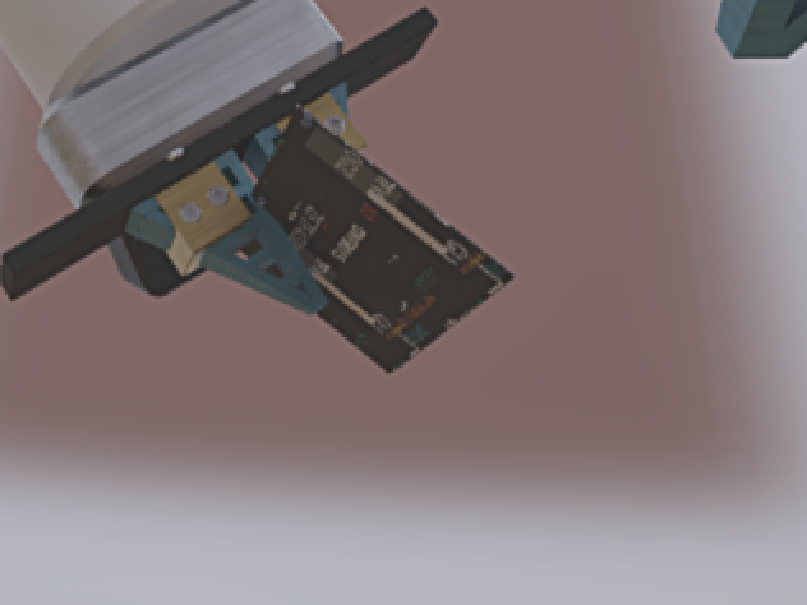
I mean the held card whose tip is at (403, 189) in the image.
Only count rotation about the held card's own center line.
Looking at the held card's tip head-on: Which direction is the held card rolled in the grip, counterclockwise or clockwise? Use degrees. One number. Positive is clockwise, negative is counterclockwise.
-17

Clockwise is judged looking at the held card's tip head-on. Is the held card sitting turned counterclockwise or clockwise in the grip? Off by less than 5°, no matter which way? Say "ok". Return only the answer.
Counterclockwise
